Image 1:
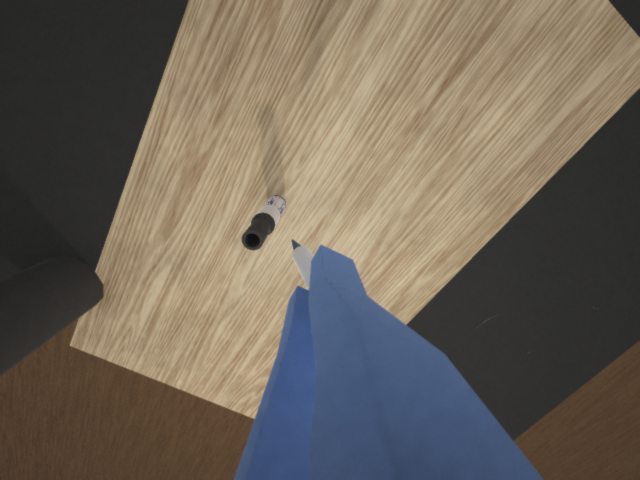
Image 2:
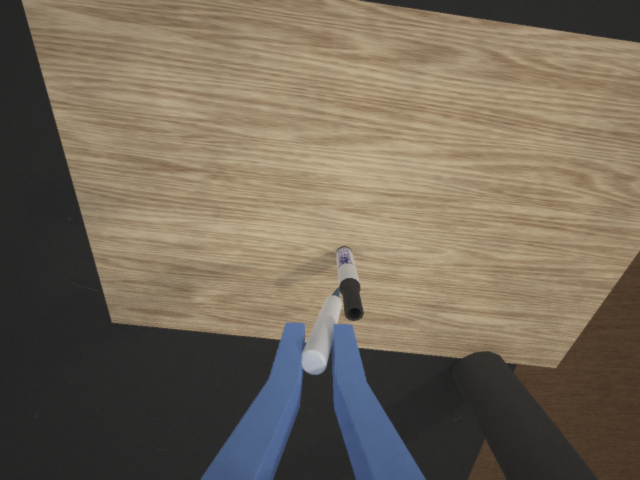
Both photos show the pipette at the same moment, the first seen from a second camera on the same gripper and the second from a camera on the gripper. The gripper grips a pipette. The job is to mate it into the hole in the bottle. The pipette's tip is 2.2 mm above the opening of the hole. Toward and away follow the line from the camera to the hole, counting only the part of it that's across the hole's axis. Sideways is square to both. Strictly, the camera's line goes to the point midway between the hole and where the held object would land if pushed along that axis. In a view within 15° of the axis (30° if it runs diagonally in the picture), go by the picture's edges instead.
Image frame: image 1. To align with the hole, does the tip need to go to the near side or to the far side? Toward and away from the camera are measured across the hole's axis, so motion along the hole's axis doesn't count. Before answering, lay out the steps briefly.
Image 1: tip at (292, 240), hole at (252, 240)
Image 2: tip at (338, 288), hole at (354, 313)
Let g be the gap along the axis, d the offset away from image 1's camera, and s the offset to the right in image 1
s ≈ 24.0 mm
In image 1 it looks -14.2 mm out along the axis: 0.45 g + 0.88 d - 0.14 s = -14.2
In image 2 it looks -18.6 mm out along the axis: 0.65 g + 0.16 d - 0.74 s = -18.6
Solving: g = 2.0 mm, d = -13.3 mm
Final answer: far side

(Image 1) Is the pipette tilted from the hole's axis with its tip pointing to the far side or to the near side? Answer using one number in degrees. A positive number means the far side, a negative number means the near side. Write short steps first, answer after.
Tip at (292, 240)
30 mm back along its center line: (302, 257)
If it were straight, that would be at (286, 260)
The difference has a component of 9.0 px to the near side
At about 1.63 px/mm, that's 9.0 / 1.63 = 5.5 mm
Its tail end leans asin(5.5 / 30) = 11° that way, so its tip points to the far side
Final answer: +11

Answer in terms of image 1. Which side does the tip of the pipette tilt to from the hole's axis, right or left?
left
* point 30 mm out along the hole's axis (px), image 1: (238, 260)
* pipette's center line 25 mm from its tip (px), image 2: (333, 302)
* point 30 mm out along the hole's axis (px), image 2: (359, 344)
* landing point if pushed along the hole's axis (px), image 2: (338, 286)
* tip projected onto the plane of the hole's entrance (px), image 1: (292, 239)
